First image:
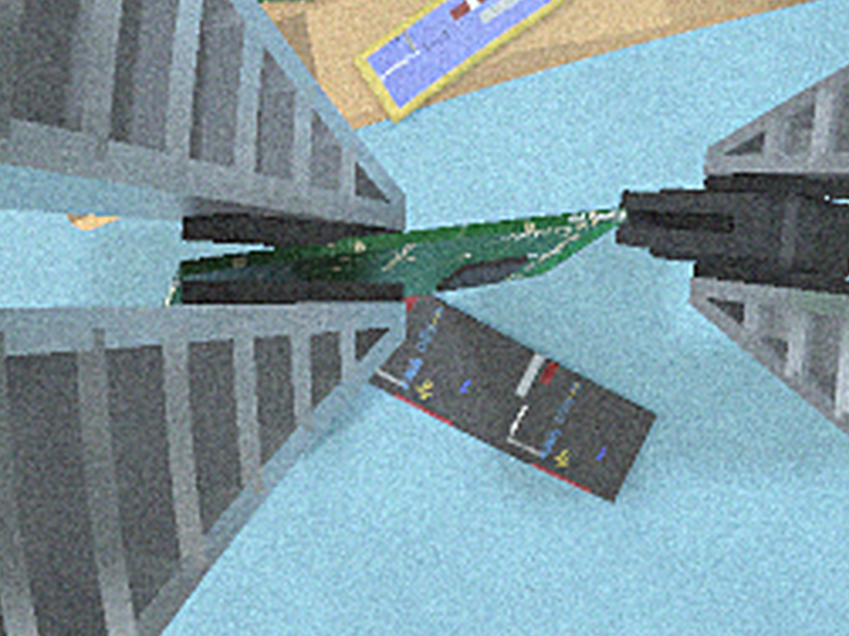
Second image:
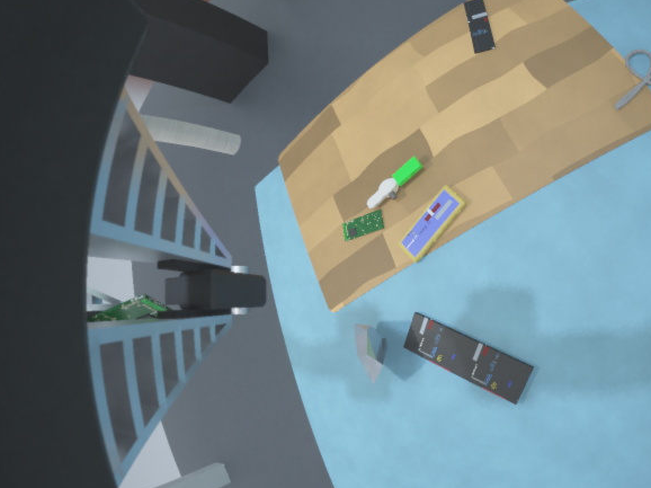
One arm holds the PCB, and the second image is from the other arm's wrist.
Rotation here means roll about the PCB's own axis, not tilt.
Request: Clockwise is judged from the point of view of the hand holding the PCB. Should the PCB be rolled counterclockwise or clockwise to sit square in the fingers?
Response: Clockwise
